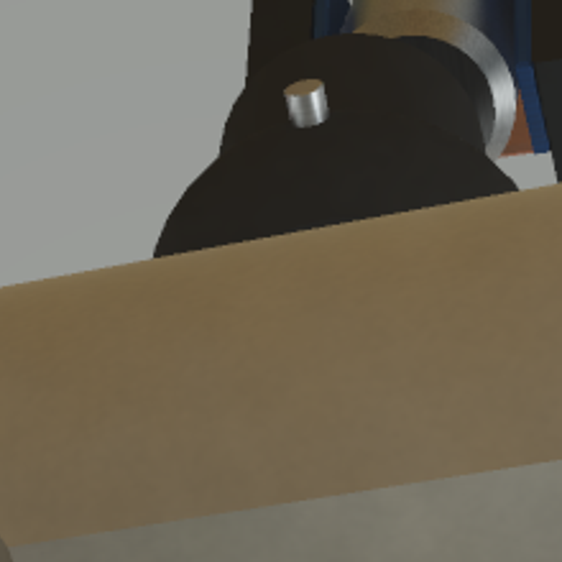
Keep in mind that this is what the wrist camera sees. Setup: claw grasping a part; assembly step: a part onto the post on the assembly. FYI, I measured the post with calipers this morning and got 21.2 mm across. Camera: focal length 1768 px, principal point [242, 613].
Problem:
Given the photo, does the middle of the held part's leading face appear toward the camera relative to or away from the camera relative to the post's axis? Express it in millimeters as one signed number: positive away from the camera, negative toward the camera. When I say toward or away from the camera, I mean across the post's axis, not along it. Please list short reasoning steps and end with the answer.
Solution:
Leading end at [351, 163], post at [414, 113]
Gap along the axis ≈ 12.3 mm
Pushed straight on, it lands at [367, 114]
Its miss has a component of 14.2 px away from the camera
Scale that way ≈ 8.87 px/mm
Offset = 14.2 / 8.87 = 1.6 mm
=> 1.6

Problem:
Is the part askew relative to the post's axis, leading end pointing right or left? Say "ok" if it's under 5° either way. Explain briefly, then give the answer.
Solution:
Leading end at [351, 163]
50 mm back along its center line: [349, 417]
If it were straight, that would be at [267, 426]
The difference has a component of 76.0 px right
At about 12.42 px/mm, that's 76.0 / 12.42 = 6.1 mm
Its rear end leans asin(6.1 / 50) = 7° that way, so its leading end points left
=> left

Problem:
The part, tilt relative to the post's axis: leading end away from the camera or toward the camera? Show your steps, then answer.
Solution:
If it were straight, the part would be seen about 26° from end-on
It's seen about 23° from end-on
Its rear end leans 26 - 23 = 3° toward the camera, so its leading end points away from the camera
=> away
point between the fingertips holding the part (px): [344, 559]
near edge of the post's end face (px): [437, 38]
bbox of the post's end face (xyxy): [335, 35, 495, 188]
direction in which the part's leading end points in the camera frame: [0.05, -0.61, 0.79]
